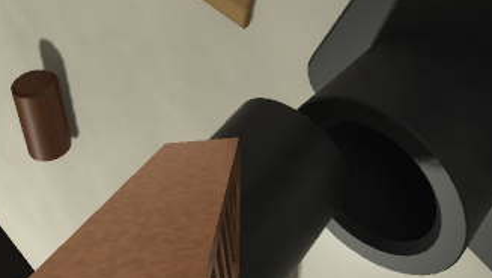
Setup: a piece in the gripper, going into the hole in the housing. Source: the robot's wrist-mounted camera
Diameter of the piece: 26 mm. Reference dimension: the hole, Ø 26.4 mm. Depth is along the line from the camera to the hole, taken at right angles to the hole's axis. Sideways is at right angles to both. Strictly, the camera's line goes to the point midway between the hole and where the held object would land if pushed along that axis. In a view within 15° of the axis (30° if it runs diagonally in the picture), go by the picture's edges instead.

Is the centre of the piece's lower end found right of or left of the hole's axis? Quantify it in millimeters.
Left, 14.6 mm
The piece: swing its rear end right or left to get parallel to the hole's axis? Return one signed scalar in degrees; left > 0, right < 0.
6
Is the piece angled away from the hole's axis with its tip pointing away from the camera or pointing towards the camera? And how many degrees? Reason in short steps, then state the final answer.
If it were straight, the piece would be seen about 55° from end-on
It's seen about 62° from end-on
Its rear end leans 62 - 55 = 7° away from the camera, so its tip points towards the camera
Answer: Towards, 7 degrees
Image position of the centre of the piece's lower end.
(293, 150)
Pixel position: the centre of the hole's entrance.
(366, 188)
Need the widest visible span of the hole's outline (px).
148 px
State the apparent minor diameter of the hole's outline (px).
87 px
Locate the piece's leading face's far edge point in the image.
(274, 172)
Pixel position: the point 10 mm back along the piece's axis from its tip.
(261, 188)
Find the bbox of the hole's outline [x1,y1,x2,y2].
[309, 127, 432, 248]
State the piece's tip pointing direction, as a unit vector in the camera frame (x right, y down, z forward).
[0.58, -0.55, 0.60]
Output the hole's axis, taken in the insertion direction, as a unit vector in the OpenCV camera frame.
[0.62, -0.41, 0.67]
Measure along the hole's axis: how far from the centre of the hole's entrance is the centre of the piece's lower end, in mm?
4.5 mm
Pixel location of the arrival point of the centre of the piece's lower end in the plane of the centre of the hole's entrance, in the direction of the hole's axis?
(307, 137)
